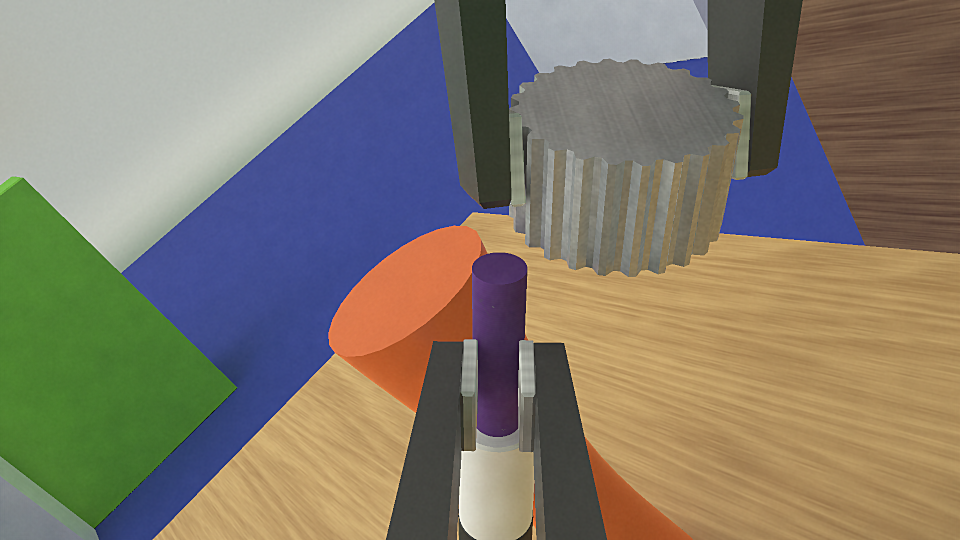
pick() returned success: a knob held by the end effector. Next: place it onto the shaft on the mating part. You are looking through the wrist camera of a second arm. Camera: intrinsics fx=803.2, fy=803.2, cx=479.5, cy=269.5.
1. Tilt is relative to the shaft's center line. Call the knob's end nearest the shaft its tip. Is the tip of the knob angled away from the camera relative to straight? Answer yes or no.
yes
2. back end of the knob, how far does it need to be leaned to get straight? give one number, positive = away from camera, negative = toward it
+3°
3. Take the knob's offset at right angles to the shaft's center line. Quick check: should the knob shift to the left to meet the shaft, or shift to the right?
It should shift to the left.
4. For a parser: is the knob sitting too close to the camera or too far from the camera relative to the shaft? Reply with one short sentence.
It is too far from the camera.
